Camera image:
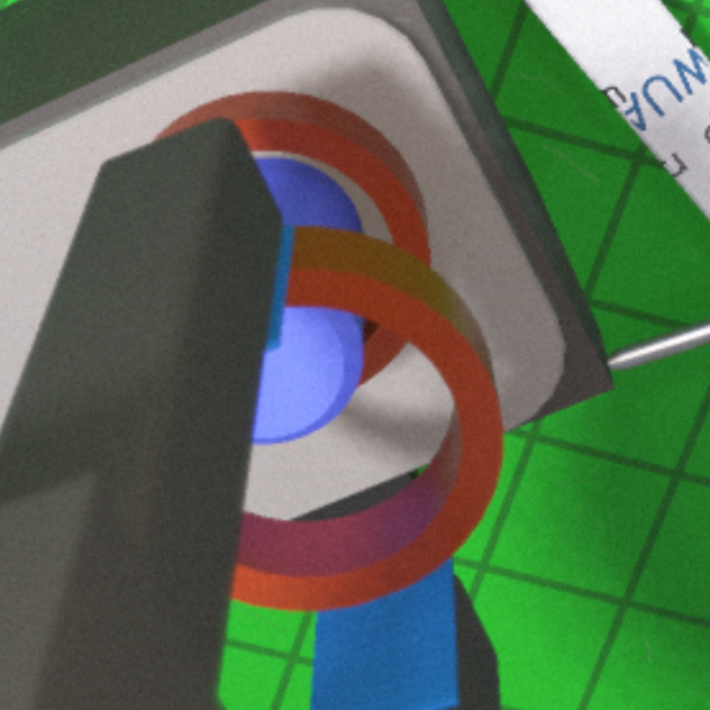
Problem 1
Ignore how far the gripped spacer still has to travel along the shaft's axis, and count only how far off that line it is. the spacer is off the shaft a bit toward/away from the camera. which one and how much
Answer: toward, 3.2 mm
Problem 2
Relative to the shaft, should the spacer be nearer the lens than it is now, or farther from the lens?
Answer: Farther
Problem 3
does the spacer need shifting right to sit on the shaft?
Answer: no
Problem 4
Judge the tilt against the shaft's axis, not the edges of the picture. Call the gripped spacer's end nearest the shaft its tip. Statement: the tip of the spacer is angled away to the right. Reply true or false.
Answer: false
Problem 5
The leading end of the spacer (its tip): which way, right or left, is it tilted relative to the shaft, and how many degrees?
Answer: Left, 2°
